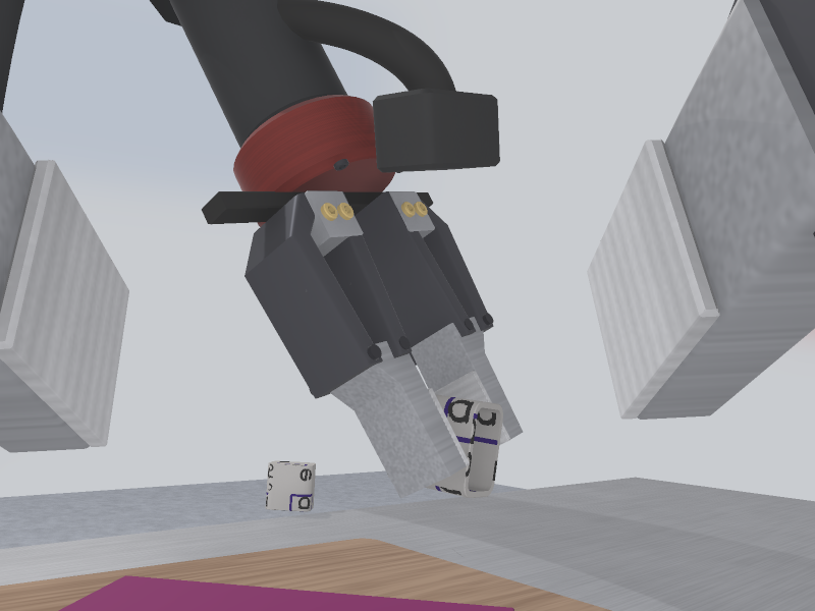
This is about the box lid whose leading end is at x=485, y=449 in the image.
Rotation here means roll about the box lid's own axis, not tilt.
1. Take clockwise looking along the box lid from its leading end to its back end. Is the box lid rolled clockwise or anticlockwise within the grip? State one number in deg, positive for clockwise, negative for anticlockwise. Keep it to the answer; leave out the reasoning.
17
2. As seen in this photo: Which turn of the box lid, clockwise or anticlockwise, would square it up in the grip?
Anticlockwise
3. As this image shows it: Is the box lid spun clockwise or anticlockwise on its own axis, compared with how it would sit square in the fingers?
Clockwise
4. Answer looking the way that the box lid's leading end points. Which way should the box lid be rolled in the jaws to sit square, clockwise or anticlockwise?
Clockwise
